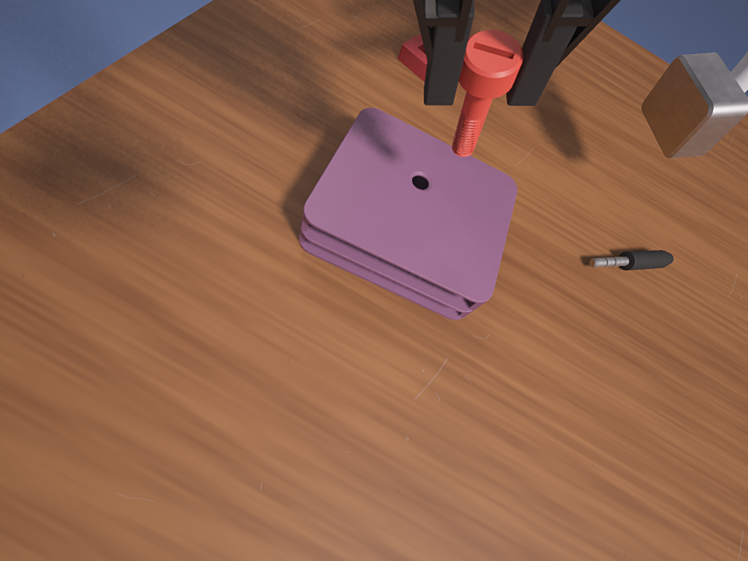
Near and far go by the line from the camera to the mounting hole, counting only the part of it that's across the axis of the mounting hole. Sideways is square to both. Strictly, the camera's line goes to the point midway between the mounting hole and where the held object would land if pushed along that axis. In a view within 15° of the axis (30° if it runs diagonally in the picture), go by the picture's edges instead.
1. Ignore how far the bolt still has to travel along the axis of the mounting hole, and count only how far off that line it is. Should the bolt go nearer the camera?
No
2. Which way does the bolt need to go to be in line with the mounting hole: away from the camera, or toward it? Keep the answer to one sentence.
It needs to go away from the camera.
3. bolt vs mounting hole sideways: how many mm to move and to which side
9 mm, left
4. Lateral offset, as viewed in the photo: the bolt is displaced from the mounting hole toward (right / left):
Right
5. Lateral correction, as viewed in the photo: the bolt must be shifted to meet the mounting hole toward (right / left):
Left
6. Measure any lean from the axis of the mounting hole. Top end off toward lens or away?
toward
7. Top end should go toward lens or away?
away
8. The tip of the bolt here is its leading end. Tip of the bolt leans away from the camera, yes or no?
Yes
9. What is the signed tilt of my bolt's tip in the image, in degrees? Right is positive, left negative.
10°
